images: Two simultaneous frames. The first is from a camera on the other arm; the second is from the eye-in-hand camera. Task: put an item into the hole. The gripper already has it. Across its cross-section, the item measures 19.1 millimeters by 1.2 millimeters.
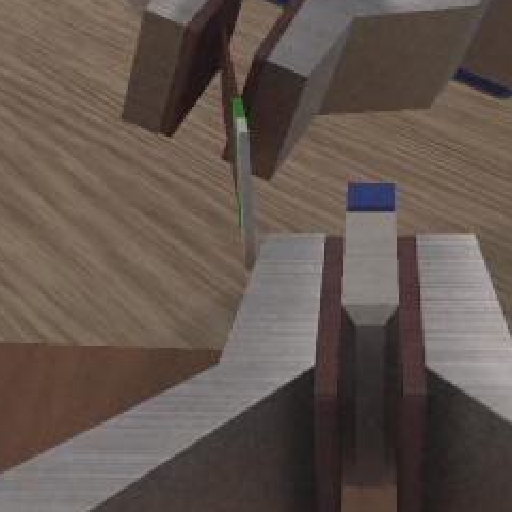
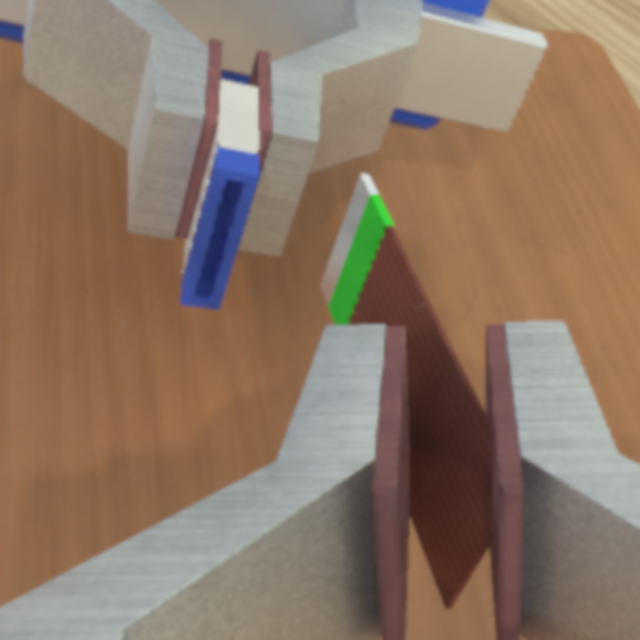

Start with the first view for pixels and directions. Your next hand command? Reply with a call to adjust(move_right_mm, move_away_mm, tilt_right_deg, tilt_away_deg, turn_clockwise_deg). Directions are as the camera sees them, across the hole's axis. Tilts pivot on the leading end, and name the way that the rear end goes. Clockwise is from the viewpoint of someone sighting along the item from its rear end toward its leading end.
adjust(15.6, 5.3, 12, -2, 0)
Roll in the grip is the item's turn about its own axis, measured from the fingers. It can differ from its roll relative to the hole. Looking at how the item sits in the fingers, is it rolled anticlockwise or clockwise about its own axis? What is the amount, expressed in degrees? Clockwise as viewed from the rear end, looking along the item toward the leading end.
clockwise, 22 degrees
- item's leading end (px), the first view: [247, 203]
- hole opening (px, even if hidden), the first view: [370, 266]
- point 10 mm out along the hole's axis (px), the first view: [370, 222]
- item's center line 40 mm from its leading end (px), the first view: [224, 77]
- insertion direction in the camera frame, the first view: [-0.01, 0.43, -0.90]
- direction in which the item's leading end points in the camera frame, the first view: [0.20, 0.41, -0.89]
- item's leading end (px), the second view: [343, 232]
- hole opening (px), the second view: [218, 243]
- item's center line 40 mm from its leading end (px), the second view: [455, 490]
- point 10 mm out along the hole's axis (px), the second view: [215, 294]
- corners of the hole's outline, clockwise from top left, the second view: [226, 181], [243, 184], [210, 299], [194, 297]
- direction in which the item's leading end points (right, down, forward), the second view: [-0.36, -0.60, 0.71]
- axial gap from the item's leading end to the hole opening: 0.0026 m
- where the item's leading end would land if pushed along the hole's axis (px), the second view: [342, 219]
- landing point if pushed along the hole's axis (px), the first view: [244, 215]
